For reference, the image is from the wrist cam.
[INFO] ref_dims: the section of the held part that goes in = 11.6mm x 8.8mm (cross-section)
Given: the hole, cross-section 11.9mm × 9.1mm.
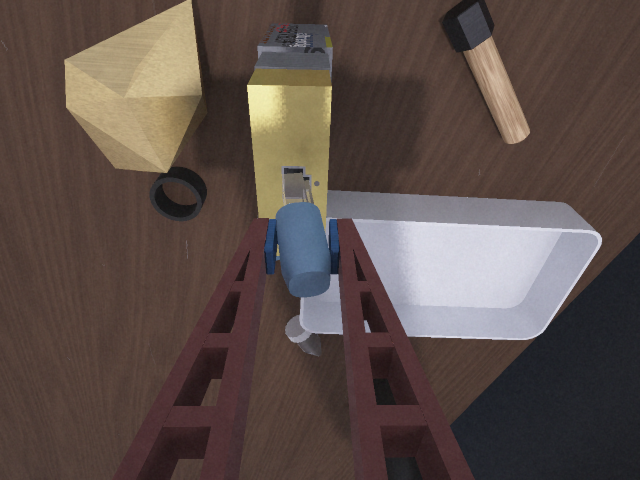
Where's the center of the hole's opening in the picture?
(293, 183)
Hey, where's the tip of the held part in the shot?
(292, 186)
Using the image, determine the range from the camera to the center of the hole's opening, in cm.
13.7 cm
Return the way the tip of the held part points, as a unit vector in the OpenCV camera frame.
[-0.16, -0.74, 0.65]
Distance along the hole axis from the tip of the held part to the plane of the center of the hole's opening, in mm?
11.8 mm
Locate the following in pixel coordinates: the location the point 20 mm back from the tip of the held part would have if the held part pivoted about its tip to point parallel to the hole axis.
(289, 220)
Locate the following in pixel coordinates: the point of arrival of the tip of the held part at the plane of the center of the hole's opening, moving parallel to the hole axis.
(293, 170)
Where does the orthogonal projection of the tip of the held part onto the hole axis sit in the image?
(292, 199)
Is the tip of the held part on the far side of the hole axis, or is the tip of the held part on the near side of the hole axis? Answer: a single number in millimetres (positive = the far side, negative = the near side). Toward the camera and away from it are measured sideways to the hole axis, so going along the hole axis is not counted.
-5.0
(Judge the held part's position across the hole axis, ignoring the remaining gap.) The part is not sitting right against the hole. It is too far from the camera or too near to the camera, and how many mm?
Too near to the camera, by 5.0 mm.
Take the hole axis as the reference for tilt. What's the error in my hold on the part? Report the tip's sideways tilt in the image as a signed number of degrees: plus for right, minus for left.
-9.8°
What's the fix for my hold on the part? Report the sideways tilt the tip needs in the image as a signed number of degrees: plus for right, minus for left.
9.8°
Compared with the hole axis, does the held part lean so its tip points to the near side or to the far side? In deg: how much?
11.2° to the near side
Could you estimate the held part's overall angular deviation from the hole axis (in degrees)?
14.8
